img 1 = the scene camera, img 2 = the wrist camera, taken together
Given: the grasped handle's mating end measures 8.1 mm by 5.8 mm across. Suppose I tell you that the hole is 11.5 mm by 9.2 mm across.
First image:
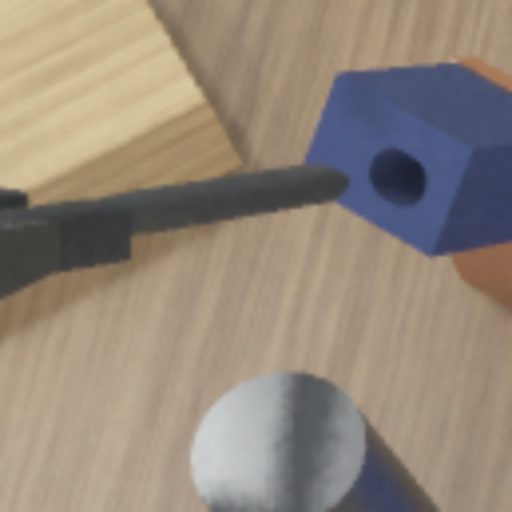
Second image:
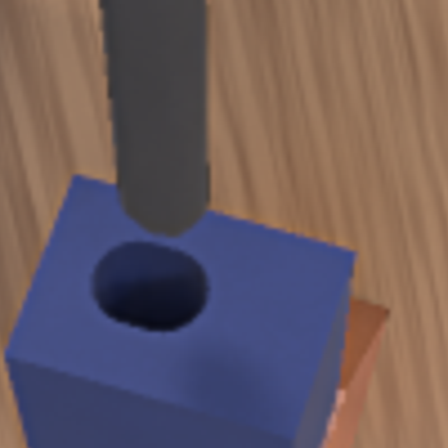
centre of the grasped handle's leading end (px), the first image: (337, 180)
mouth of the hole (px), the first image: (398, 177)
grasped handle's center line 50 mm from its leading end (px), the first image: (142, 212)
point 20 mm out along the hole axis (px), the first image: (329, 187)
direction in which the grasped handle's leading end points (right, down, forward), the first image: [0.36, -0.15, 0.92]
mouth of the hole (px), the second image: (150, 286)
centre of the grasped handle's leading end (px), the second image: (165, 218)
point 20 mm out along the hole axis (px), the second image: (141, 187)
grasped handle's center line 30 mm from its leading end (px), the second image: (155, 34)
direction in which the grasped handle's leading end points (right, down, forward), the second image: [0.04, 0.24, 0.97]
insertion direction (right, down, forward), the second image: [0.05, 0.23, 0.97]
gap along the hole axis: 15.1 mm
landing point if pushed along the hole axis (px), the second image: (170, 290)
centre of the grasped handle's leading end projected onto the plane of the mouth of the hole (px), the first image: (388, 172)

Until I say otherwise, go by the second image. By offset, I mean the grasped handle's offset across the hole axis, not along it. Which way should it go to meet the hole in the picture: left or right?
Left

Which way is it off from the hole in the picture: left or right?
Right

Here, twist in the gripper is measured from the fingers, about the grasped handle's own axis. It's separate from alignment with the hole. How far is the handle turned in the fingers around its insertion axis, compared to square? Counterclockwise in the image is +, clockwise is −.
-14°

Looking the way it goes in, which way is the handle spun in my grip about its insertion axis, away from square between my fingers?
Clockwise

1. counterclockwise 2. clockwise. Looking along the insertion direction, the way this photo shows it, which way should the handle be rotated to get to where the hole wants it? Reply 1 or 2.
2

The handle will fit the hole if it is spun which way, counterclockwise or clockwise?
clockwise
